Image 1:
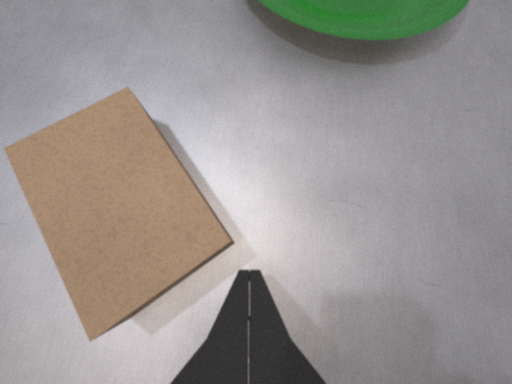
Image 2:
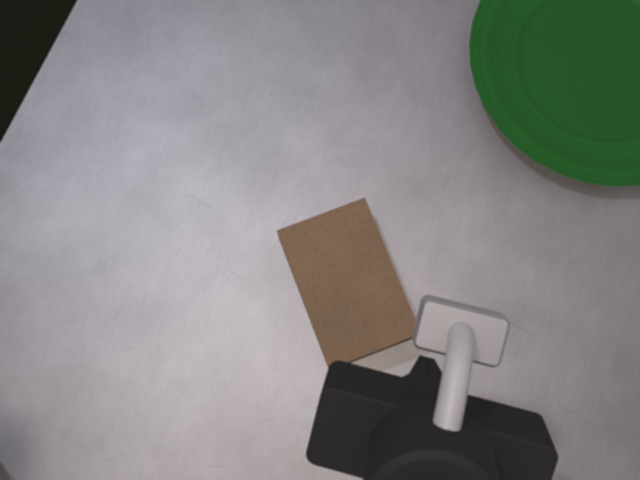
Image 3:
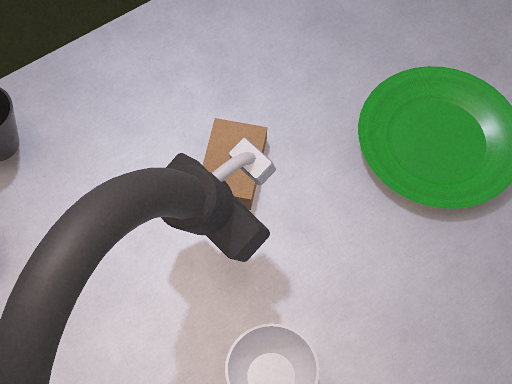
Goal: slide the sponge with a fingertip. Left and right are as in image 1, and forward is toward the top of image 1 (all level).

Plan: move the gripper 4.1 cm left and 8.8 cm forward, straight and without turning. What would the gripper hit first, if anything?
The sponge

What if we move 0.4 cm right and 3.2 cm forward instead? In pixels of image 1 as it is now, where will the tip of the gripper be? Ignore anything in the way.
[257, 219]

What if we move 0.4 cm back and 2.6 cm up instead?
[249, 301]

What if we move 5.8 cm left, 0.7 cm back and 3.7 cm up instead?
[75, 321]
